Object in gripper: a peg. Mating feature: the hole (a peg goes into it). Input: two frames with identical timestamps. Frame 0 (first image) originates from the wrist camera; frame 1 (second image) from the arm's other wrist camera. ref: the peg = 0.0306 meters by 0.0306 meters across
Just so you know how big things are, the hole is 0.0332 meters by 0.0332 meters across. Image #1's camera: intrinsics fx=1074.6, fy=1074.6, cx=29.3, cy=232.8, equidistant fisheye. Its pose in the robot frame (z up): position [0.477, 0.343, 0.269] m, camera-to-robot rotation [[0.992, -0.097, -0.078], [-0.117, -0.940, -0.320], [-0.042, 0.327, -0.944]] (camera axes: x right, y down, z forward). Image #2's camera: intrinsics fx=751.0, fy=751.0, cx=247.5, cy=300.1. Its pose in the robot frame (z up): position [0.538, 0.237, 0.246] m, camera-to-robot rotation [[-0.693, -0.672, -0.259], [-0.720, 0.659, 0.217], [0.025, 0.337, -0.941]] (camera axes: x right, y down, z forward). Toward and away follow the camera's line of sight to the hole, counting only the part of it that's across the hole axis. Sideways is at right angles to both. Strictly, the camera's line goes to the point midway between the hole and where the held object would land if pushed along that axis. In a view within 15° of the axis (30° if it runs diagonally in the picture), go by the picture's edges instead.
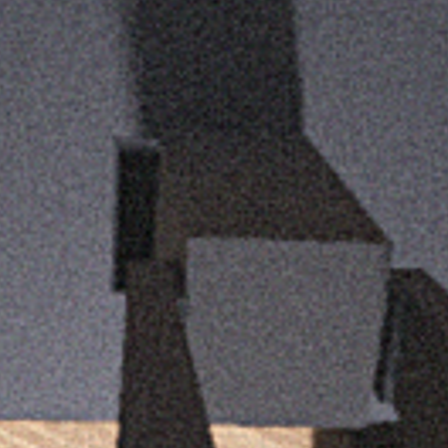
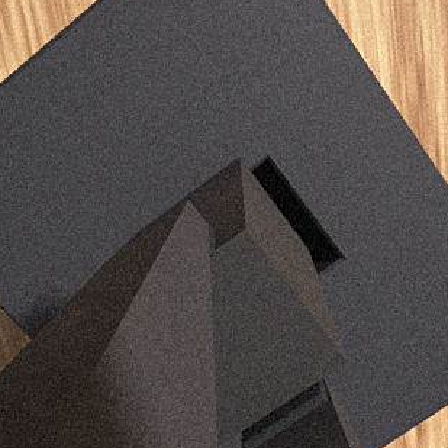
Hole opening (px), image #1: (195, 218)
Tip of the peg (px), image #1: (229, 204)
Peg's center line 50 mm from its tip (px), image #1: (265, 292)
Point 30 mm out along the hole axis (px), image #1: (211, 268)
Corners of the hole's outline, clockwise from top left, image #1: (119, 140), (277, 143), (266, 291), (115, 289)
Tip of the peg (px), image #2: (227, 238)
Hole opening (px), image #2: (254, 247)
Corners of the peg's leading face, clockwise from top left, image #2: (144, 227), (239, 156), (308, 250), (216, 314)
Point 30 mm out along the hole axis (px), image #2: (258, 283)
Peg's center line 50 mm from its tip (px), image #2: (227, 308)
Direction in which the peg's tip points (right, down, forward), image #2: [-0.03, -0.35, 0.94]
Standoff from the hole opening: 2.2 mm
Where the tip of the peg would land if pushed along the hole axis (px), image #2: (227, 236)
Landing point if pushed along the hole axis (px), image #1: (228, 201)
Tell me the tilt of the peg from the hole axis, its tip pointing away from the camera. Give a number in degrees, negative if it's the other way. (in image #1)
1
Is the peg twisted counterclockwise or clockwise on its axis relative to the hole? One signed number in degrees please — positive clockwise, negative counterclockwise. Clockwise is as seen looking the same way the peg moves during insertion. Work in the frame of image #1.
1
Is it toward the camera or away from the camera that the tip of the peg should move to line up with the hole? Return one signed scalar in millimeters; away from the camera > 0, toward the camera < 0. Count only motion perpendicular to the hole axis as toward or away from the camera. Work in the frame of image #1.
0.9
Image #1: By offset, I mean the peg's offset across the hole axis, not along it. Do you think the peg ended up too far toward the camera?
Yes
